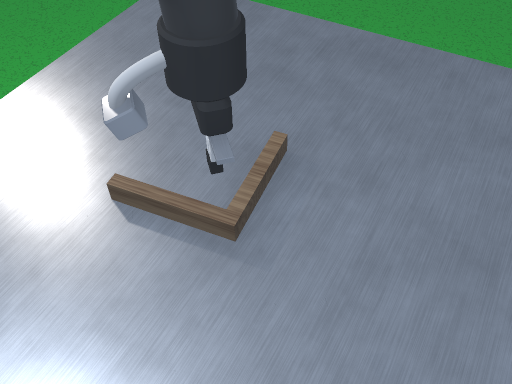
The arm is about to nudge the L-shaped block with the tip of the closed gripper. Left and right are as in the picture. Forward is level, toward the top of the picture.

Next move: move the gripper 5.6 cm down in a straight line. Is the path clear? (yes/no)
yes
